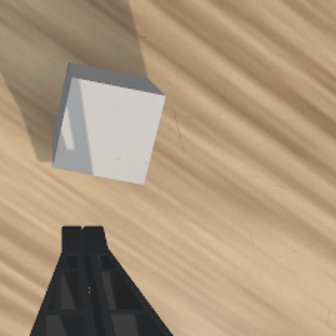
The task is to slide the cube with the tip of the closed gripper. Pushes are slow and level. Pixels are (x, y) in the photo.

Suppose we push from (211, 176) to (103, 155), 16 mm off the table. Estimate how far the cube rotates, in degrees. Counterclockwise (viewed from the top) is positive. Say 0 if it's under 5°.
-37
